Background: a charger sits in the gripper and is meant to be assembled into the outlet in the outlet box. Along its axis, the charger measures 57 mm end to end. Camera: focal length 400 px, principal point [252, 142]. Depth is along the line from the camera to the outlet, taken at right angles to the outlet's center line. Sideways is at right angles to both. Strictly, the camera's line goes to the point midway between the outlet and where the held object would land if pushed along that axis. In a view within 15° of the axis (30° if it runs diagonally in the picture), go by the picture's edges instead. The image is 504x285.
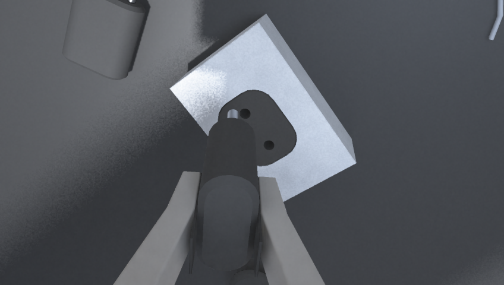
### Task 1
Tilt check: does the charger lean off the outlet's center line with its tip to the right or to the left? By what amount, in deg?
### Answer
10° left
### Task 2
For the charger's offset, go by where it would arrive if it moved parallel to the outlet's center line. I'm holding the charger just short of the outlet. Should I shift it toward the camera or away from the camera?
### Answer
I should shift it away from the camera.
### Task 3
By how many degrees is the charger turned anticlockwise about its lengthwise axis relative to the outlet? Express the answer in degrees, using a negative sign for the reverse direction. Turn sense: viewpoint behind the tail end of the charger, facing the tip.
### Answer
-42
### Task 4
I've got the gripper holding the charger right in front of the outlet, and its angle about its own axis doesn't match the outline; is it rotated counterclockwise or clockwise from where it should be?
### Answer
It's rotated 42° clockwise from where it should be.
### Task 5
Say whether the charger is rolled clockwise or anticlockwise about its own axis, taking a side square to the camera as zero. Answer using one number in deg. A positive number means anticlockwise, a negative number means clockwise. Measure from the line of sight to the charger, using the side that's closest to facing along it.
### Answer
-1
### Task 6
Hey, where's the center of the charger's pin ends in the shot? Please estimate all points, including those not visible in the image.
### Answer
[231, 135]
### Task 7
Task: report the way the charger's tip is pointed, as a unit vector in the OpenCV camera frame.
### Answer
[-0.02, -0.48, 0.88]
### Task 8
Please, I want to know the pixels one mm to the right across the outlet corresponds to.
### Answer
2.1
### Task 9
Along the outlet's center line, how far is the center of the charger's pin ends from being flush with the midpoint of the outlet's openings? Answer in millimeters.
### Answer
27 mm
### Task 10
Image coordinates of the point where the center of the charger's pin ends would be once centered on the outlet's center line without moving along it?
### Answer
[248, 155]
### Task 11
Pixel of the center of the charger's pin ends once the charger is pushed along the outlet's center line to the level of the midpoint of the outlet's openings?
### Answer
[242, 111]
